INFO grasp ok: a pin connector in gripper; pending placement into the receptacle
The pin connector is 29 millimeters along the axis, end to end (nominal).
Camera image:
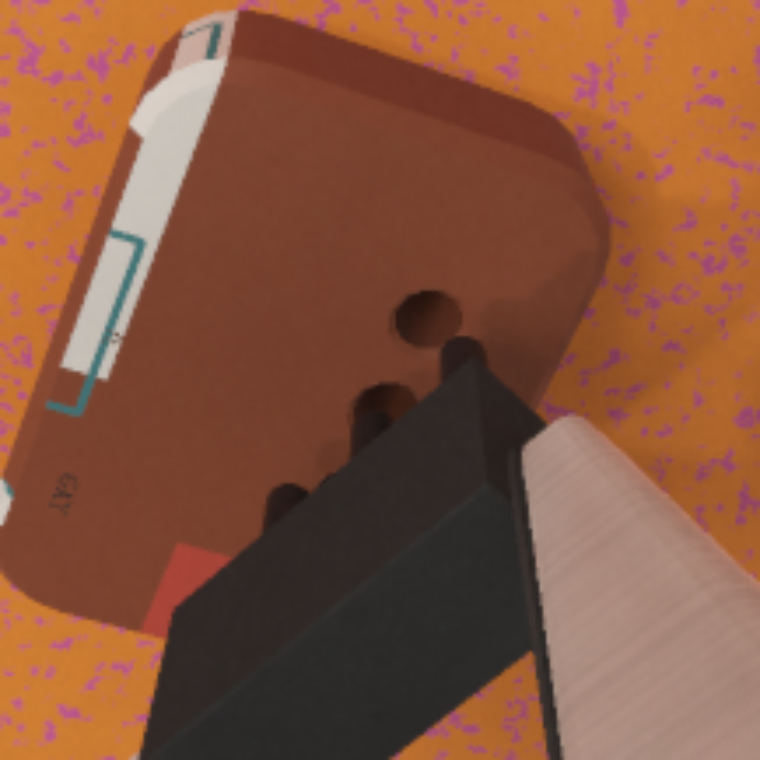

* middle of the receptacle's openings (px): (387, 415)
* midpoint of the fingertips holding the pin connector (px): (361, 613)
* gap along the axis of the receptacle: 7.7 mm
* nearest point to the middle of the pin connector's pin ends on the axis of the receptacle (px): (390, 468)
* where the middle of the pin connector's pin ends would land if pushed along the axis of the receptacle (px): (372, 380)
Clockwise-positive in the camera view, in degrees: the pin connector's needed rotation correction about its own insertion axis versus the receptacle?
-24°
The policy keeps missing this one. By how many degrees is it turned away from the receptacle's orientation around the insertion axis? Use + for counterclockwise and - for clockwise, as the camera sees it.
-24°
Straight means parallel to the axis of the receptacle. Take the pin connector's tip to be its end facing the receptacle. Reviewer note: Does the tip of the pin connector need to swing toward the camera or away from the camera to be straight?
The tip needs to swing 3° toward the camera.
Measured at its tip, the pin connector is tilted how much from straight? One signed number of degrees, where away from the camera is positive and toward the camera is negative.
+3°
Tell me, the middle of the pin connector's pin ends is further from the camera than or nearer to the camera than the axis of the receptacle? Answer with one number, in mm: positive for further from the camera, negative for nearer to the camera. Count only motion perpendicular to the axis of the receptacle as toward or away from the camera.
-4.6
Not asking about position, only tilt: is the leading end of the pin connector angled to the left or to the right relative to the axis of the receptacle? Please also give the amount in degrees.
right, 3°
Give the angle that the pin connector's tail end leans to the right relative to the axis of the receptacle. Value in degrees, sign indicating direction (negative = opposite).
-3
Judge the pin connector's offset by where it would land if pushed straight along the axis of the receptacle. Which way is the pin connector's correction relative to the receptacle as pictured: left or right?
Right
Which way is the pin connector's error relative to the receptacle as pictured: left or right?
Left
